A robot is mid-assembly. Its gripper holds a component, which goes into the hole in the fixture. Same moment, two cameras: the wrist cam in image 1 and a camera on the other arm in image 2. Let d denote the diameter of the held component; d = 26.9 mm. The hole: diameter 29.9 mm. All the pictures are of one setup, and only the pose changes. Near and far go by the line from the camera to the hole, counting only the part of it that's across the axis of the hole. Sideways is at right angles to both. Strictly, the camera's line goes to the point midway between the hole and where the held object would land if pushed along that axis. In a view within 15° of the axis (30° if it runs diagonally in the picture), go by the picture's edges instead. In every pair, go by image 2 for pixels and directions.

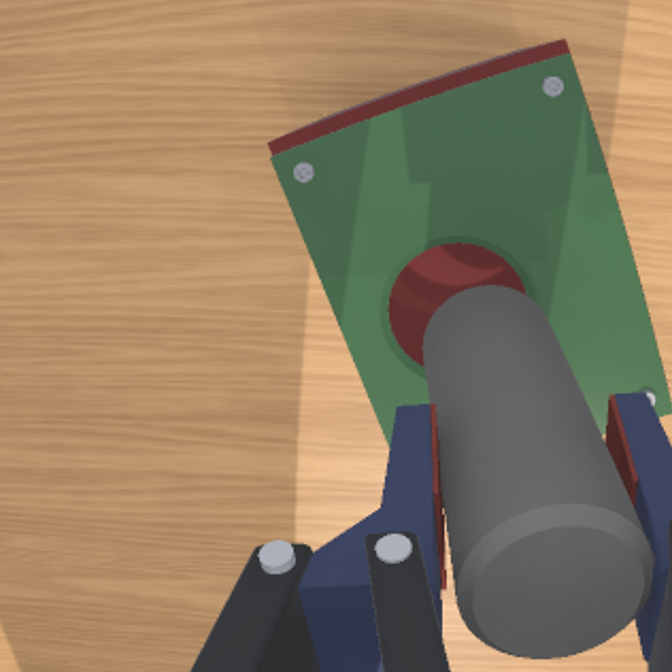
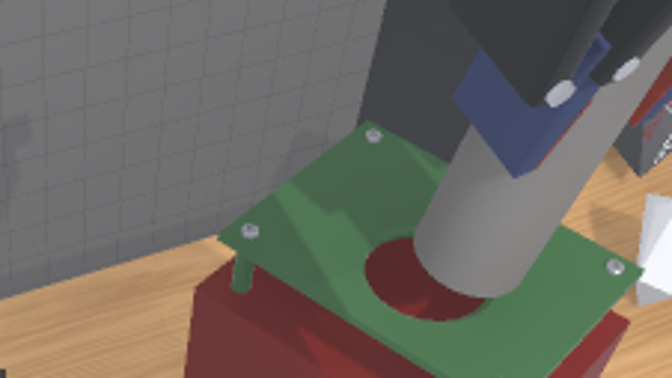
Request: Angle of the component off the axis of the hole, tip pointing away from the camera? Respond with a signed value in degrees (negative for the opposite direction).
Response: 1

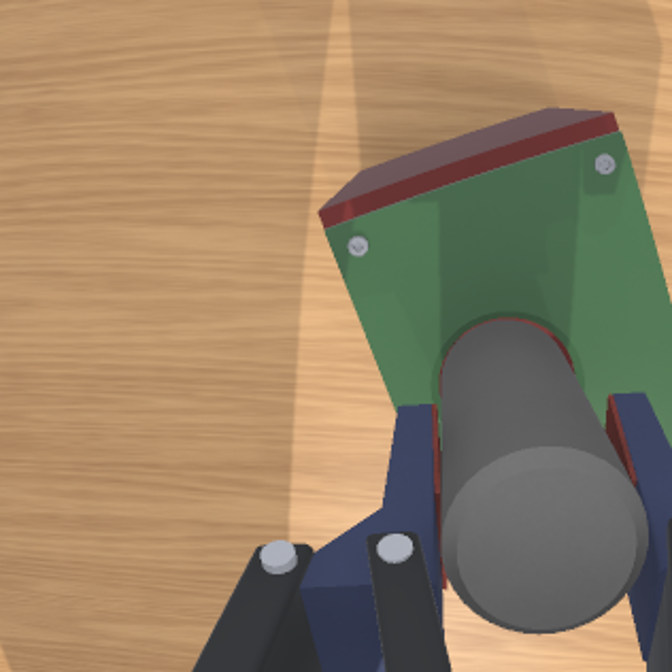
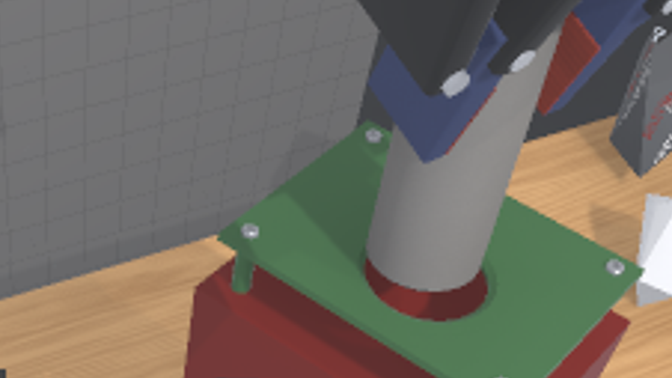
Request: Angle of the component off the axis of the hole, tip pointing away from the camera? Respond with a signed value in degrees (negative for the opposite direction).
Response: -2
